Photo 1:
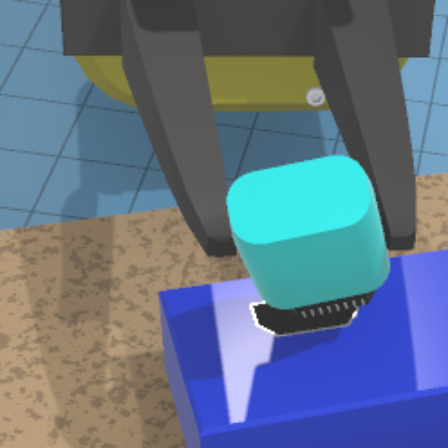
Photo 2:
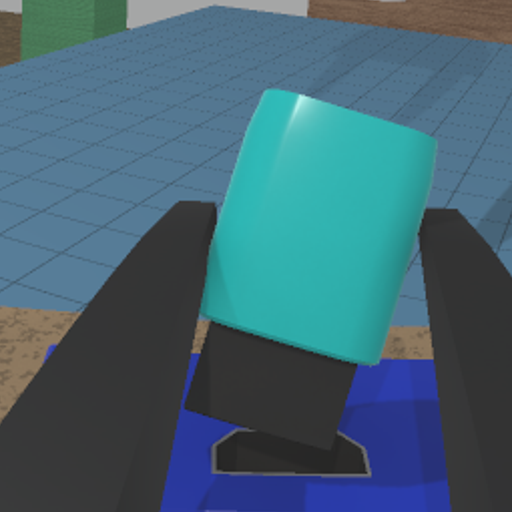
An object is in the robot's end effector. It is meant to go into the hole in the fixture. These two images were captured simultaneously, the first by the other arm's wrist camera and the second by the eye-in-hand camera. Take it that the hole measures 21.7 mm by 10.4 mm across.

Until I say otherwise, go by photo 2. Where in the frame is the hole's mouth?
[289, 452]

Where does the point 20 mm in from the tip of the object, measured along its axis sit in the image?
[297, 294]

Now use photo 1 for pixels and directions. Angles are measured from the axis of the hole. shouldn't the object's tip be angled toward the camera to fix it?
yes

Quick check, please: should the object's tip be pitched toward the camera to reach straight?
Yes

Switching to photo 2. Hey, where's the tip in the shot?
[256, 425]

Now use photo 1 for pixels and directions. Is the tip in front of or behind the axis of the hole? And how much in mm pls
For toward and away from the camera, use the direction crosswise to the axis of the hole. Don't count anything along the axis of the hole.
2.0 mm behind

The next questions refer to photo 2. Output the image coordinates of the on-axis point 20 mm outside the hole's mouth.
[300, 336]

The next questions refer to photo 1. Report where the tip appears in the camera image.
[330, 290]

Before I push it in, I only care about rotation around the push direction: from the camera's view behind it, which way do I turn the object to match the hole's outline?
Counterclockwise

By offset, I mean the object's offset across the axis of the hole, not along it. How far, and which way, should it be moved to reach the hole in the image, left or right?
5.0 mm left

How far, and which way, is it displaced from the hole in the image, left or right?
5.0 mm right

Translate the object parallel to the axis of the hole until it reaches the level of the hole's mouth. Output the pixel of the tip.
[329, 308]

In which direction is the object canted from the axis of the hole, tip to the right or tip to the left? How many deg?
8° right

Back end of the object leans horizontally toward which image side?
Left

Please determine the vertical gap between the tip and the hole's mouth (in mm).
5.2

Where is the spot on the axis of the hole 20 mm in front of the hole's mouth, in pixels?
[307, 243]

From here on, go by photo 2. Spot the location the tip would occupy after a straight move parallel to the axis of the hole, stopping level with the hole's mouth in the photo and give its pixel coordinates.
[254, 453]

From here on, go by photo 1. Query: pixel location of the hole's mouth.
[306, 313]

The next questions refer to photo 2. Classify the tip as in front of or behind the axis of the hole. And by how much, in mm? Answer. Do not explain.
1.1 mm in front

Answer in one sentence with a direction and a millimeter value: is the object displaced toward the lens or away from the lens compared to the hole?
It is displaced 1.1 mm toward the lens.
